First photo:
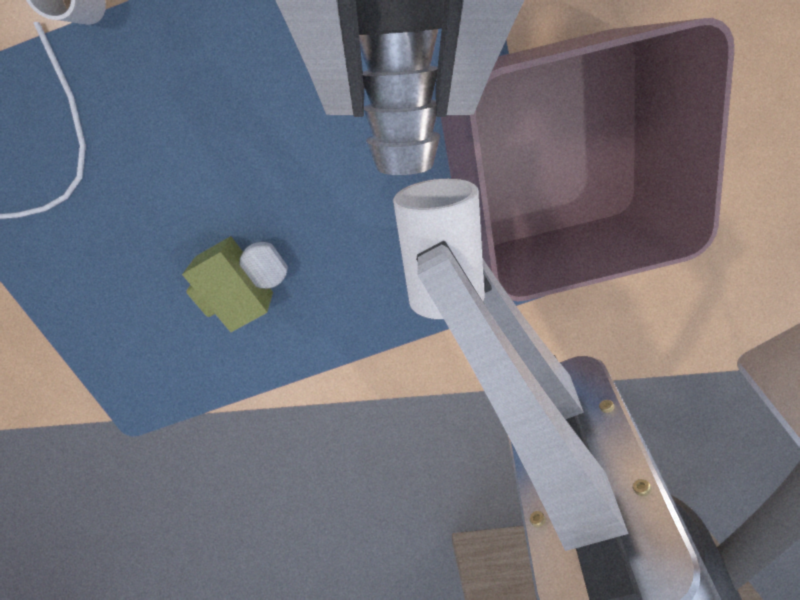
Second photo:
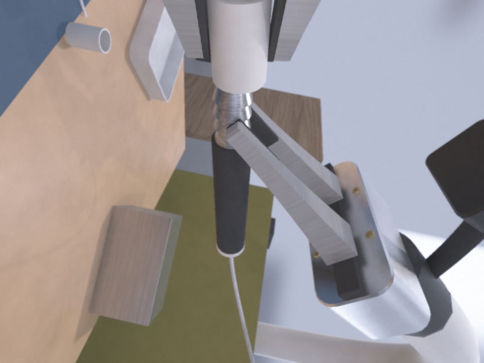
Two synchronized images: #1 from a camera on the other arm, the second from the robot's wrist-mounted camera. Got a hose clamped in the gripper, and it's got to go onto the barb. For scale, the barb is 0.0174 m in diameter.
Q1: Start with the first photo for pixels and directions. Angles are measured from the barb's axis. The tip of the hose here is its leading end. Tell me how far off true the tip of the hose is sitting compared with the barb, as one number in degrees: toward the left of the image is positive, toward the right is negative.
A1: 4°
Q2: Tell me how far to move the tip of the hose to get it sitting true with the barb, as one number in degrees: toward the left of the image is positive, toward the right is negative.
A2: -4°
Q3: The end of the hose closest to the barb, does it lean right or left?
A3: It leans left.
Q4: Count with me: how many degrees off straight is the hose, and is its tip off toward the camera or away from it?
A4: 2 degrees, toward the camera.
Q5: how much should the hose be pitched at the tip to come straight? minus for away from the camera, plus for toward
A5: -2°
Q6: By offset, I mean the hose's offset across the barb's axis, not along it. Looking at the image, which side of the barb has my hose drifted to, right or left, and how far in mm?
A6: Right, 7.1 mm
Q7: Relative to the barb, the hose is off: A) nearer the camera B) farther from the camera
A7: A
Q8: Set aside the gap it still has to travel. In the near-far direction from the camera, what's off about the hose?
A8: It's too near the camera.
